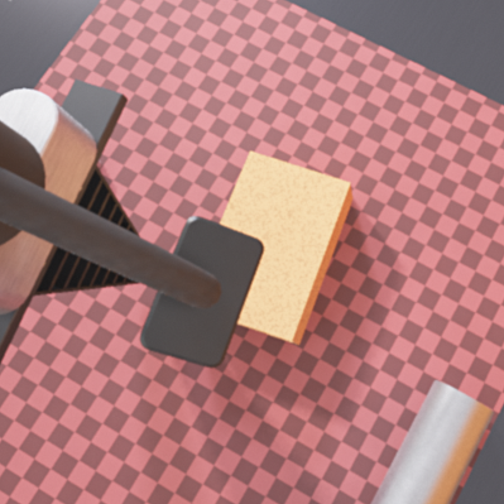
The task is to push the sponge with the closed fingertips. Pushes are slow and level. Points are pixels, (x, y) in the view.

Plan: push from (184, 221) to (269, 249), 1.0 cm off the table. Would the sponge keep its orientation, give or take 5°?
Yes.
